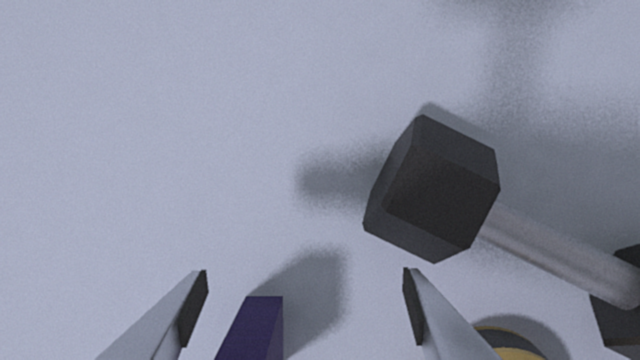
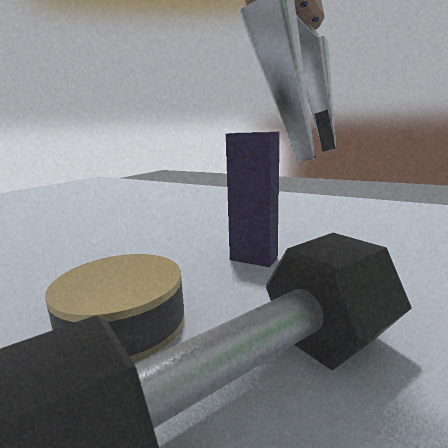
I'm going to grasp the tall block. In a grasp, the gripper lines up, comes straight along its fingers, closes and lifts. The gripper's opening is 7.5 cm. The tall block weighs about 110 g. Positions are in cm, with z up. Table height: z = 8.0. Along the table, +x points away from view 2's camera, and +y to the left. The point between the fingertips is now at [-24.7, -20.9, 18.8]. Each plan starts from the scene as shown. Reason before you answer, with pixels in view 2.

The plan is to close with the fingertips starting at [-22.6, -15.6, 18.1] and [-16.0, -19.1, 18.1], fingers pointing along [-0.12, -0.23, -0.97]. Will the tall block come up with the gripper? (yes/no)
Open fingertips: [246, 162] and [276, 154]
Their height above the table: 10.1 cm
Way in: clear.
The fingers overlap it by 2.5 cm from their tips.
Width at the pads: 2.2 cm
Once gripped, the pads press on it head-on.
Weight: about 110 g
Center of mass: [253, 199]
The pads can hold that.
Answer: yes

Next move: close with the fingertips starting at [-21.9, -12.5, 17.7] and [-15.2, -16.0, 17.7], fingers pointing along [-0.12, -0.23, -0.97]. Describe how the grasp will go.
Open fingertips: [208, 168] and [245, 158]
Their height above the table: 9.7 cm
Way in: clear.
The fingers overlap it by 2.2 cm from their tips.
Width at the pads: 2.3 cm
Once gripped, the pads press on it head-on.
Weight: about 110 g
Center of mass: [253, 199]
The pads can hold that.
Answer: It's held firmly, and lifts cleanly.

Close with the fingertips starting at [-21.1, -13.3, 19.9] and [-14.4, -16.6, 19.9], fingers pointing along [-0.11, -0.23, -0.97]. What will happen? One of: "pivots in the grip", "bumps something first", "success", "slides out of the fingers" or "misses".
Open fingertips: [216, 140] and [250, 136]
Their height above the table: 11.9 cm
Way in: clear.
The fingers overlap it by 0.5 cm from their tips.
Width at the pads: 2.3 cm
Once gripped, the pads press on it head-on.
Weight: about 110 g
Center of mass: [253, 199]
The pads can hold that.
Answer: success

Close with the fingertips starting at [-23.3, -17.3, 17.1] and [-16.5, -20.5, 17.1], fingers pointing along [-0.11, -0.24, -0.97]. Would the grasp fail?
Open fingertips: [268, 175] and [290, 164]
Their height above the table: 9.1 cm
Way in: clear.
The fingers overlap it by 3.5 cm from their tips.
Width at the pads: 2.3 cm
Once gripped, the pads press on it head-on.
Weight: about 110 g
Center of mass: [253, 199]
The pads can hold that.
Answer: No.

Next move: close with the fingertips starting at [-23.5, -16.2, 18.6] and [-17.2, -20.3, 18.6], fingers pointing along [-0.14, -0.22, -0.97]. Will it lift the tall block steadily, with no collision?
Open fingertips: [254, 156] and [291, 149]
Their height above the table: 10.6 cm
Way in: clear.
The fingers overlap it by 1.9 cm from their tips.
Width at the pads: 2.4 cm
Once gripped, the pads press on it head-on.
Weight: about 110 g
Center of mass: [253, 199]
The pads can hold that.
Answer: Yes

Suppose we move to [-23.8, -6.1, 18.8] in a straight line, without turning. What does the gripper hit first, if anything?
Path of the gripper's tip: [319, 154] to [123, 160]
Height above the table: 10.8 cm to 10.8 cm
After 3.7 cm, a finger hits the tall block at [274, 132].
Answer: The tall block

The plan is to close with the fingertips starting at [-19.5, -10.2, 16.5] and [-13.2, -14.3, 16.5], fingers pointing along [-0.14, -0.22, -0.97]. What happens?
Open fingertips: [185, 178] and [229, 168]
Their height above the table: 8.5 cm
Way in: clear.
Between the pads: nothing. They close 2.2 cm to the side of it.
Answer: The fingers miss it, and close on air.

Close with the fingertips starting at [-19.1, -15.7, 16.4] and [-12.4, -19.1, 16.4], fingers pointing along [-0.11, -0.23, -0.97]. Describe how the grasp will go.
Open fingertips: [245, 177] and [270, 167]
Their height above the table: 8.4 cm
Way in: a finger hits the tall block at [228, 133].
Answer: A finger hits the tall block on the way in.
